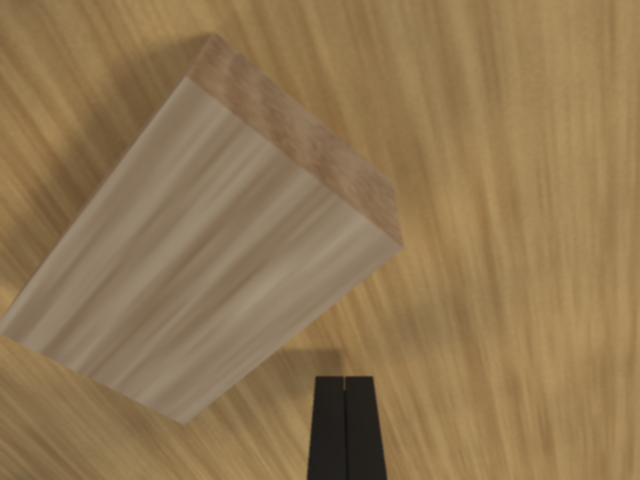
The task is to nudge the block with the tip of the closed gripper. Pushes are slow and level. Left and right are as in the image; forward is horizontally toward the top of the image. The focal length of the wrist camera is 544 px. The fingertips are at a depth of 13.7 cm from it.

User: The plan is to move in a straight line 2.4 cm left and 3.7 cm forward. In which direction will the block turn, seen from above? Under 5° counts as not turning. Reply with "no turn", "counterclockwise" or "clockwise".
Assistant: no turn
